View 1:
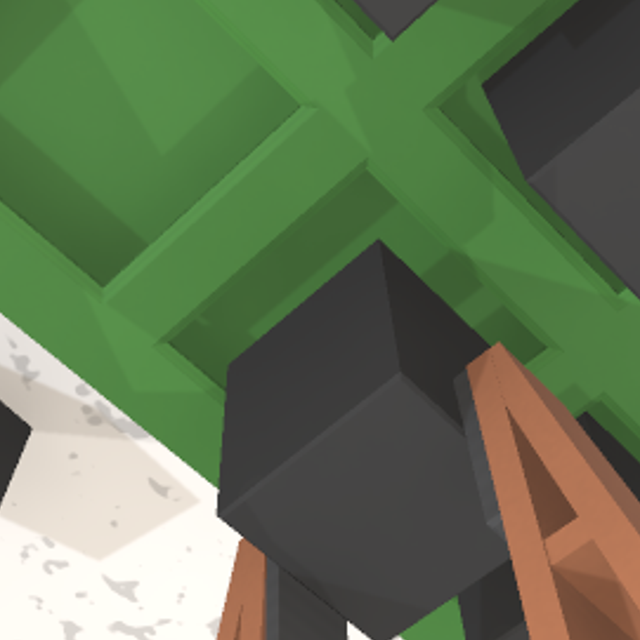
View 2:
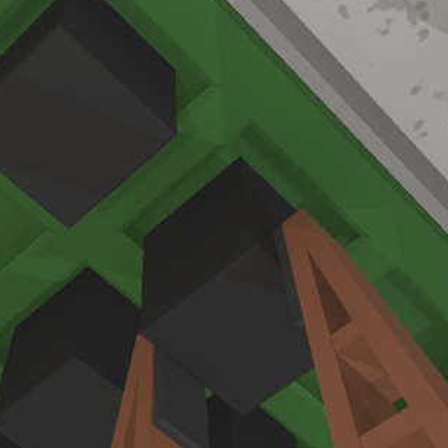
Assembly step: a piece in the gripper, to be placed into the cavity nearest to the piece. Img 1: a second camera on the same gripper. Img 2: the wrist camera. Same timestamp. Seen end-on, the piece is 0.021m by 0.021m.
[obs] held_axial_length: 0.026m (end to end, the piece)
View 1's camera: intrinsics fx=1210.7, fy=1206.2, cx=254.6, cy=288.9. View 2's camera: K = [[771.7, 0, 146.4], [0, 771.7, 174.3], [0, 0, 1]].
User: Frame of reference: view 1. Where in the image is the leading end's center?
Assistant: (370, 365)
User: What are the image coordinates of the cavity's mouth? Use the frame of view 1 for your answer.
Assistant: (357, 349)
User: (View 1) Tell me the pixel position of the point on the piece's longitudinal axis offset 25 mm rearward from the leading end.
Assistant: (389, 517)
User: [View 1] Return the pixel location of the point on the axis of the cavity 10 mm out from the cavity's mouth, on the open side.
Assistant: (363, 401)
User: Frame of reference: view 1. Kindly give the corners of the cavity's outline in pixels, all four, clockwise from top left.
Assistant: (166, 346), (366, 172), (549, 351), (349, 501)
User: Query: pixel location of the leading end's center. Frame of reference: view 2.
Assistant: (234, 235)
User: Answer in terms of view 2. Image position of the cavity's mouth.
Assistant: (241, 236)
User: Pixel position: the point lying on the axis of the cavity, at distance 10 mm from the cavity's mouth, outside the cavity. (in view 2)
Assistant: (246, 271)
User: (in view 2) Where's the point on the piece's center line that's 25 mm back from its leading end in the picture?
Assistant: (249, 334)
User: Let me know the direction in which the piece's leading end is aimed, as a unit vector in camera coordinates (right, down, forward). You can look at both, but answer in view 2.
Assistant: [0.02, -0.47, 0.88]
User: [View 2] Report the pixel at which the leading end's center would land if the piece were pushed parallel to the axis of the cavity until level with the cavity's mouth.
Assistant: (233, 230)
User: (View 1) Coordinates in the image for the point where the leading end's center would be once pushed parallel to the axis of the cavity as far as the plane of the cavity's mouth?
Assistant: (369, 357)
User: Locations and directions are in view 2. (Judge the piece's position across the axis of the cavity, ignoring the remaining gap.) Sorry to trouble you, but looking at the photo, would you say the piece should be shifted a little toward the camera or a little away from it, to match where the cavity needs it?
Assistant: away
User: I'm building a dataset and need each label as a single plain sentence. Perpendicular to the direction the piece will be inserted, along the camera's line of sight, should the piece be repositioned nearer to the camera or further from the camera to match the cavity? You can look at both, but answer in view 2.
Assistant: It should be repositioned further from the camera.
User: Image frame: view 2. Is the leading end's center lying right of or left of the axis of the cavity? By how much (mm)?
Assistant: left, 1 mm
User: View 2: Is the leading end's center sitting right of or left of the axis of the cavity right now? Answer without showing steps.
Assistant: left
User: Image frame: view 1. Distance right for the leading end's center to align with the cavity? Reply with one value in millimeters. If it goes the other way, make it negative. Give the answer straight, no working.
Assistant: -1
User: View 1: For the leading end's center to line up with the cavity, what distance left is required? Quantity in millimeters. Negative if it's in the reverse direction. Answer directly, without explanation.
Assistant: 1
